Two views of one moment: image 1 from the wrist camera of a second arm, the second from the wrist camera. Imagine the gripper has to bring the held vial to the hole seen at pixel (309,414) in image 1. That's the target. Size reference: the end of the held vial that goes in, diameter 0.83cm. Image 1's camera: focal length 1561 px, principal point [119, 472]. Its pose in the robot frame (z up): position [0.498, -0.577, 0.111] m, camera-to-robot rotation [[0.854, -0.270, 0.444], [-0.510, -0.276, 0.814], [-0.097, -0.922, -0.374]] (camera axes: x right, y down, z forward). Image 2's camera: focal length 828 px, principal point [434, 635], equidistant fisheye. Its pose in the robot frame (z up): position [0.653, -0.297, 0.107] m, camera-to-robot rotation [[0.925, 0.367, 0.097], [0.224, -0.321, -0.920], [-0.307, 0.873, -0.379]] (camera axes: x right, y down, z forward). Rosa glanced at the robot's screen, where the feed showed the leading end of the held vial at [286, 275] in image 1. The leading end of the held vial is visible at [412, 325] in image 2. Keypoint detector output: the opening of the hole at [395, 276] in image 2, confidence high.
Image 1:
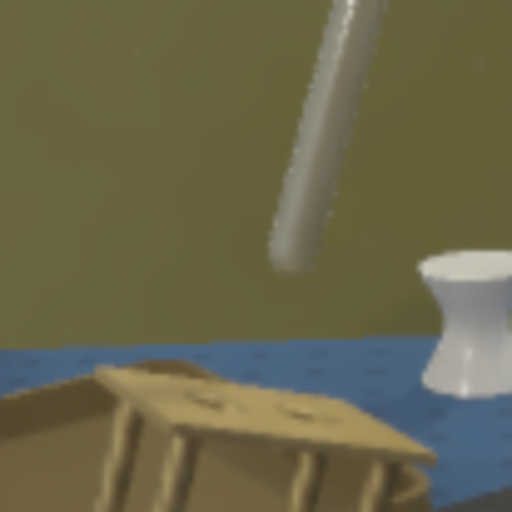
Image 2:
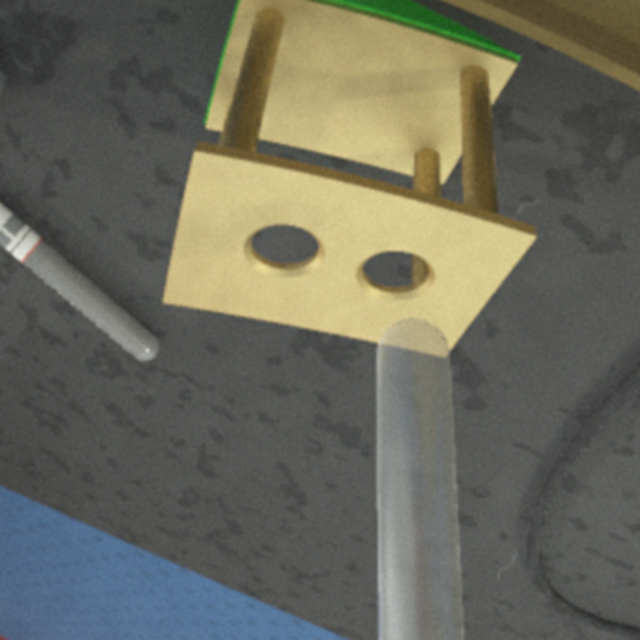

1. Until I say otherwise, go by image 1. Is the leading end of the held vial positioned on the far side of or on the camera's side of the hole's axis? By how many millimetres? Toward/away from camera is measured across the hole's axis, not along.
11.0 mm to the far side
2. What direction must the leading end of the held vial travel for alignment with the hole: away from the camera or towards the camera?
Towards
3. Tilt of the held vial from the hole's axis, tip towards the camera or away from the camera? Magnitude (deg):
2° towards
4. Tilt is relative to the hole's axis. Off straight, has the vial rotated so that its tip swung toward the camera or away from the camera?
Toward the camera
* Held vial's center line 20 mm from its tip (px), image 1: [318, 157]
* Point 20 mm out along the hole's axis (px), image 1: [340, 296]
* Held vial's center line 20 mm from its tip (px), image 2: [416, 473]
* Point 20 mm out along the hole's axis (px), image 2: [392, 389]
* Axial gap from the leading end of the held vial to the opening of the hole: 20.0 mm
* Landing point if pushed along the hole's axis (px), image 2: [414, 209]
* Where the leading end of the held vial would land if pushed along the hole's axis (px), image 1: [257, 389]
